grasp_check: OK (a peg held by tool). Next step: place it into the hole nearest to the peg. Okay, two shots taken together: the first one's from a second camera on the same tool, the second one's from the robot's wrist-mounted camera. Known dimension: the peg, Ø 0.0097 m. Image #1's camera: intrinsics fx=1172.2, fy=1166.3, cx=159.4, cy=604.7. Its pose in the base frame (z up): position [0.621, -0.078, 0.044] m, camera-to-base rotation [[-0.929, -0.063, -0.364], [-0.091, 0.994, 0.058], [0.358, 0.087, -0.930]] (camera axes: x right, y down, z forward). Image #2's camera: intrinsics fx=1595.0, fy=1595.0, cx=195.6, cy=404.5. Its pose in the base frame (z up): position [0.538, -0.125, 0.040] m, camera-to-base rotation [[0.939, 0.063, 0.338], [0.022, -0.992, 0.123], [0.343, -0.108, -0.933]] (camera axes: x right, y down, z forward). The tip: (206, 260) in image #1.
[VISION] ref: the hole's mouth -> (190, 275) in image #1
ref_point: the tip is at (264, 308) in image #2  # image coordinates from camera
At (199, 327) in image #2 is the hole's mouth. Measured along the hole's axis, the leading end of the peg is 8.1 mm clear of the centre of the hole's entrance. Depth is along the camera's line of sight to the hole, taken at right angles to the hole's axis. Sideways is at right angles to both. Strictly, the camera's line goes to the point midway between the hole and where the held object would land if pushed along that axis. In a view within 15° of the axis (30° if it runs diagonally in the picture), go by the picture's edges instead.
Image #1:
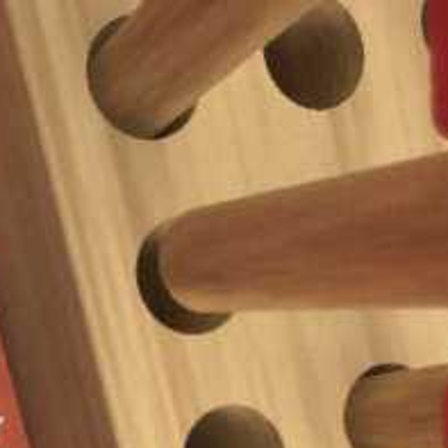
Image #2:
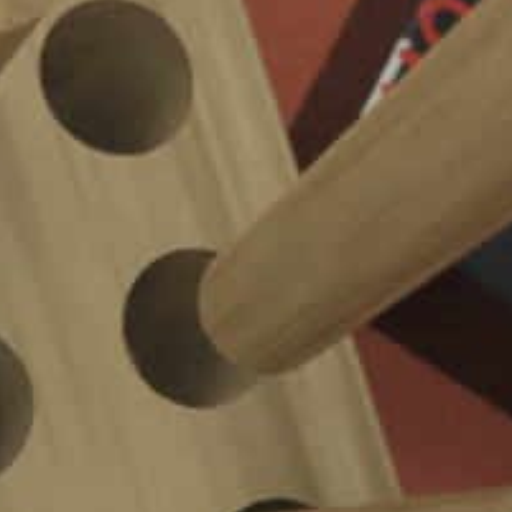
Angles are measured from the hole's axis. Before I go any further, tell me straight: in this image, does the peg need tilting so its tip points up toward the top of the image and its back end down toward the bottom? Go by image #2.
Yes
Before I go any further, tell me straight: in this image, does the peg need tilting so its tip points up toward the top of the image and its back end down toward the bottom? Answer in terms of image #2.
Yes
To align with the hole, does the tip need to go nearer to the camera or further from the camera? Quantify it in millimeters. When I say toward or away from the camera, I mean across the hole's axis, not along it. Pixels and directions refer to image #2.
1.7 mm nearer
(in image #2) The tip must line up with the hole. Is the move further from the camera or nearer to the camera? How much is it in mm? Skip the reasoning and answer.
1.7 mm nearer
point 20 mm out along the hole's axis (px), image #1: (280, 234)
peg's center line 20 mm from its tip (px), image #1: (307, 248)
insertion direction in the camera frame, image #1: [-0.36, -0.09, 0.93]
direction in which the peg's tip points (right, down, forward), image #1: [-0.36, -0.22, 0.91]
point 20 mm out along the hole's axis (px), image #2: (310, 278)
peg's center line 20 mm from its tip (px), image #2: (390, 205)
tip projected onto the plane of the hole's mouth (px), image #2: (221, 326)
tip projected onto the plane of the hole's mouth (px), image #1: (174, 275)
